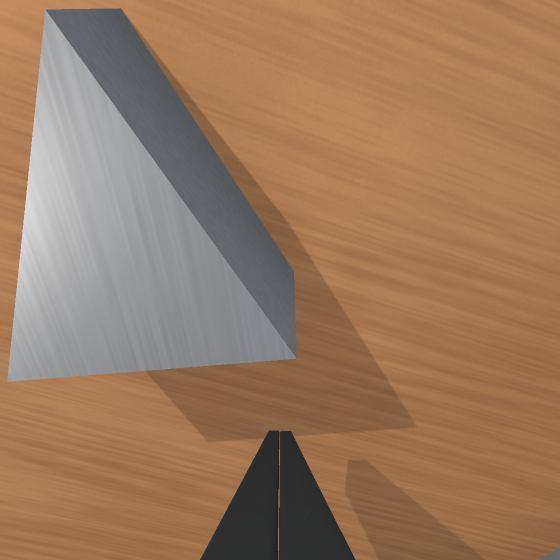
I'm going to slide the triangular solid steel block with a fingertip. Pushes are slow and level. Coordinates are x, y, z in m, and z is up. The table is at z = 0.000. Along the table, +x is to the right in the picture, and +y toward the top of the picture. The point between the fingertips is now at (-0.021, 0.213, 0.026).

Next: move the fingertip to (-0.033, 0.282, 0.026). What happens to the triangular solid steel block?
It slides, and turns counterclockwise by about 45° (seen from above).

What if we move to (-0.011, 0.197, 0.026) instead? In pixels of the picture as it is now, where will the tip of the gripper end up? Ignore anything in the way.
(311, 488)

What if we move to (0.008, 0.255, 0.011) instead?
(387, 293)

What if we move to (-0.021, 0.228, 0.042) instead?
(278, 454)
